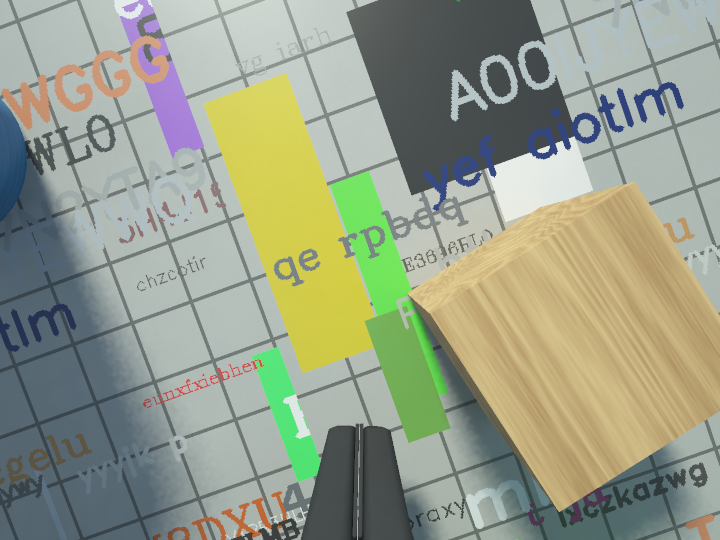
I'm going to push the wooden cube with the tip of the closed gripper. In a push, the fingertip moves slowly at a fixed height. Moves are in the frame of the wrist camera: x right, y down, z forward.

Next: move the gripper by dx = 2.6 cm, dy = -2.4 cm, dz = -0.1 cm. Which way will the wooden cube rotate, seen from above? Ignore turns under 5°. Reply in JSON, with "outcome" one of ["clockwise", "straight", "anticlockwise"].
{"outcome": "clockwise"}

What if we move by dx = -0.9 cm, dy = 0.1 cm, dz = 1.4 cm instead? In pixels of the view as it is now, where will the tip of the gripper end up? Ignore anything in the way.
[326, 421]

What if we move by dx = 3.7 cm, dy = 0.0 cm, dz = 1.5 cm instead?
[495, 416]
